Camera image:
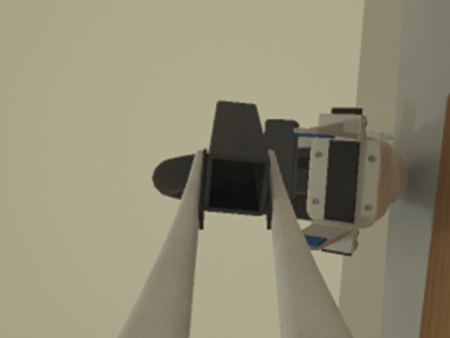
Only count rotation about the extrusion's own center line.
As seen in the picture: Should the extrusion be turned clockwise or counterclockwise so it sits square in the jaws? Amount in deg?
6° counterclockwise
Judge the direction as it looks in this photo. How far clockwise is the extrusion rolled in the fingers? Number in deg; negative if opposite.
6
